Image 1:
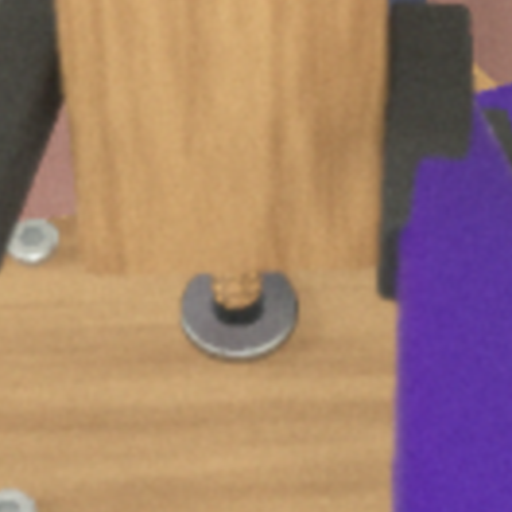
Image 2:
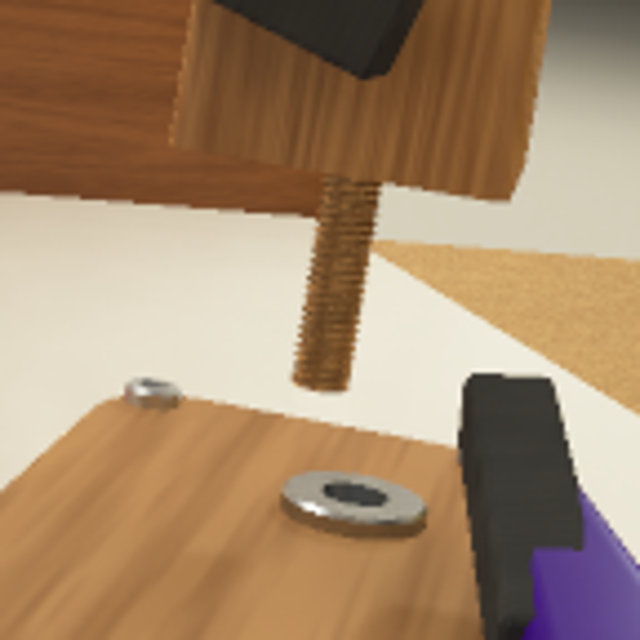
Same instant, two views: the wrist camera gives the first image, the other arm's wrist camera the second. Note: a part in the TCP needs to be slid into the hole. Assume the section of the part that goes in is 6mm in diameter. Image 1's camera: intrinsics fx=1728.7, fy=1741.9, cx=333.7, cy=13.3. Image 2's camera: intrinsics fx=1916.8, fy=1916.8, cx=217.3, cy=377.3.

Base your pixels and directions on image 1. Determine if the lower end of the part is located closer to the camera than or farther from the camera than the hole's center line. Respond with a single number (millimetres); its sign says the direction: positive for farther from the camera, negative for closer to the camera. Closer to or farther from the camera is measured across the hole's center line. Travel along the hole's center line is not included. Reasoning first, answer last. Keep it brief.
Image 1: bottom at (236,287), hole at (238,303)
Image 2: bottom at (319,385), hole at (355,494)
Let g be the gap along the axis, d the offset away from image 1's camera, and s the offset to the right in image 1
s ≈ -0.2 mm
In image 1 it looks 1.8 mm out along the axis: 0.59 g + 0.81 d = 1.8
In image 2 it looks 9.9 mm out along the axis: 0.95 g - 0.02 d - 0.3 s = 9.9
Solving: g = 10.2 mm, d = -5.2 mm
So: -5.2
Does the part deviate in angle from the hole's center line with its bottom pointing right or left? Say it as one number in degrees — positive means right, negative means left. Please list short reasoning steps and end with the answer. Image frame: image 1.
Bottom at (236,287)
30 mm back along its center line: (229,111)
If it were straight, that would be at (229,112)
The difference has a component of 0.3 px right
At about 9.63 px/mm, that's 0.3 / 9.63 = 0.0 mm
Its top leans asin(0.0 / 30) = 0° that way
So: 0
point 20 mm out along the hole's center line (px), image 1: (234,198)
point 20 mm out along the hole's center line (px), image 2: (387,298)
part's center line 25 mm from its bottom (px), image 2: (360,132)
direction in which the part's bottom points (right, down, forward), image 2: [-0.14, 0.96, 0.26]
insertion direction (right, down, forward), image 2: [-0.14, 0.96, 0.26]
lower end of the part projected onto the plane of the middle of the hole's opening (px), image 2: (304,484)
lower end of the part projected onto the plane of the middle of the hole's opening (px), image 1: (238,339)
